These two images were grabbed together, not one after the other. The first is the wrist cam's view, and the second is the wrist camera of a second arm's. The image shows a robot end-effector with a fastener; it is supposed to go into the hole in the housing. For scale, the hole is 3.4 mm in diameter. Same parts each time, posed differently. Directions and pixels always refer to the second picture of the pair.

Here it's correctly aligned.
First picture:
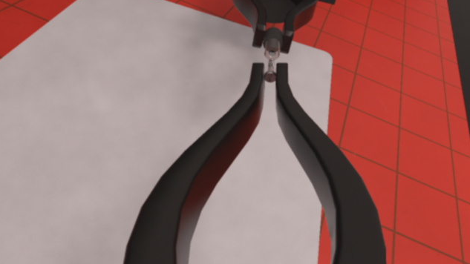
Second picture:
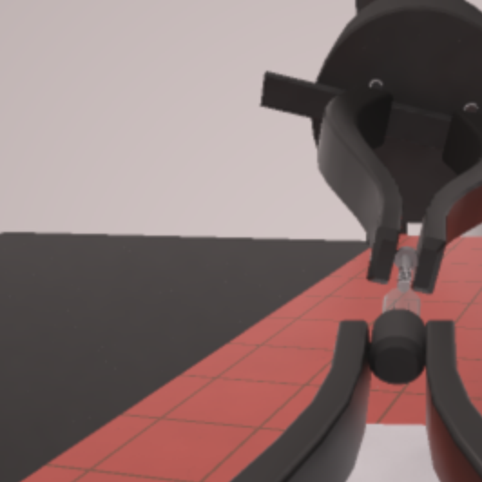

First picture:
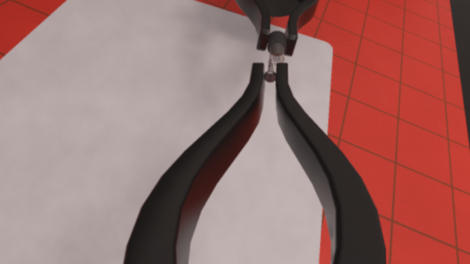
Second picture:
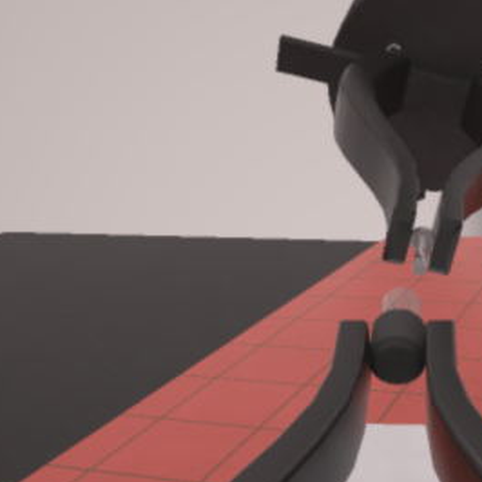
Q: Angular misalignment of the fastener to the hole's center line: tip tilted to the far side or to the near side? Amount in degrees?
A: far side, 4°

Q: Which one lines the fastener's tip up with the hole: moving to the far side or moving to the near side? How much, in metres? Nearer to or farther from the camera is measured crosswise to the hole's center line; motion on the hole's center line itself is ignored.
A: far side, 0.0040 m
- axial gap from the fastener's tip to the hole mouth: 0.0086 m
